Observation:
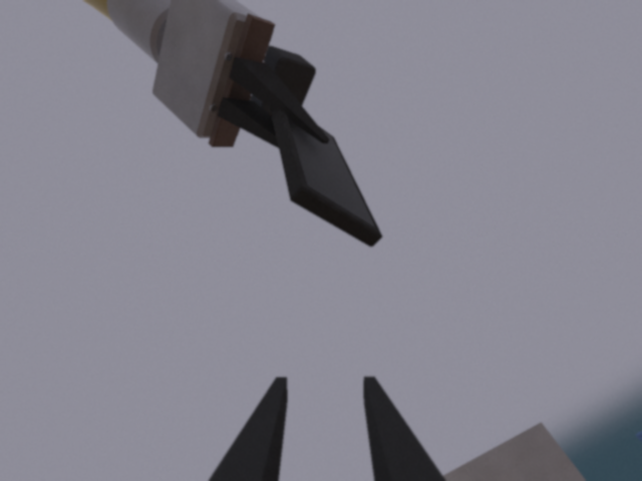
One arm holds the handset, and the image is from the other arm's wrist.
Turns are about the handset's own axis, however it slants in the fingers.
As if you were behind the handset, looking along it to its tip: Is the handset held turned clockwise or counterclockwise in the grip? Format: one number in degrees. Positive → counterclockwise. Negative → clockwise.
15
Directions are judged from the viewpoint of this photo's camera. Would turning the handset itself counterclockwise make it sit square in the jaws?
Yes
